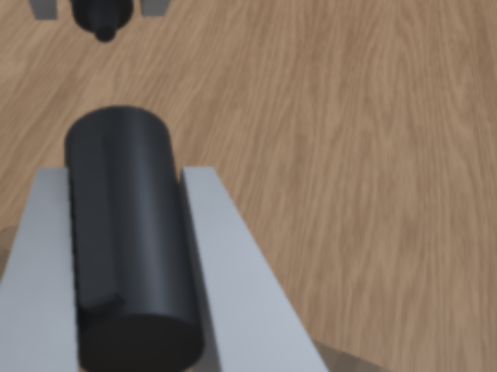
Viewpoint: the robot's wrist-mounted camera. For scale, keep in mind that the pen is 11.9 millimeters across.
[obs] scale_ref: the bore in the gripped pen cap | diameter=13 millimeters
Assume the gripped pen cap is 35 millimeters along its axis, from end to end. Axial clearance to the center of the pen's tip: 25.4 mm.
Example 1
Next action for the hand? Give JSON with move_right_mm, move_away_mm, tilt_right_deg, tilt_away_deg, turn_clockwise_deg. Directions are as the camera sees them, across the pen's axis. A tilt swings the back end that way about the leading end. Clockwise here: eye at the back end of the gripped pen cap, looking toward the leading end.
{"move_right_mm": 0.0, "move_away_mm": 0.0, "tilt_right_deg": 0, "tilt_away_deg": 0, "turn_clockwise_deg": 0}
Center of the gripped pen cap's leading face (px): [116, 142]
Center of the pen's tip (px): [105, 34]
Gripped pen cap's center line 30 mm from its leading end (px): [135, 317]
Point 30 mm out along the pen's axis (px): [119, 165]
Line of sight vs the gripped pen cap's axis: 46 degrees
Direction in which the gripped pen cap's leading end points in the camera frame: [-0.01, -0.70, 0.72]
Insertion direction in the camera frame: [-0.01, -0.70, 0.72]
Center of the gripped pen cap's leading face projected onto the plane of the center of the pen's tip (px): [105, 34]
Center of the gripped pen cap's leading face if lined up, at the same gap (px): [116, 142]
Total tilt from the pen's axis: 0 degrees
